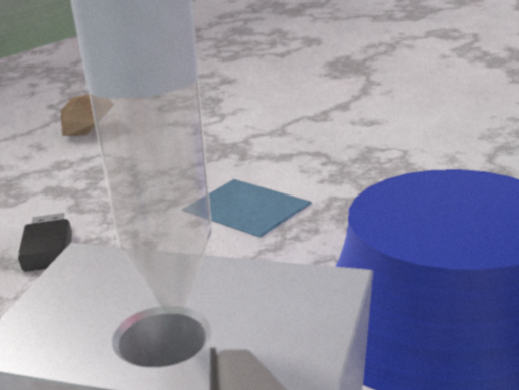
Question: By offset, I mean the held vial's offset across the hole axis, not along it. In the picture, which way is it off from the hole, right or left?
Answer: right
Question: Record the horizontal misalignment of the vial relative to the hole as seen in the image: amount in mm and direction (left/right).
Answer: 3.8 mm right
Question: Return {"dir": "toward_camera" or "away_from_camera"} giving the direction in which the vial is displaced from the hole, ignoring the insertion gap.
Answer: {"dir": "toward_camera"}
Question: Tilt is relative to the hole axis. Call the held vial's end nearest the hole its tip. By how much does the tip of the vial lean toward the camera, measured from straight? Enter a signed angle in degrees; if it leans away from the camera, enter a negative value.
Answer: 3°
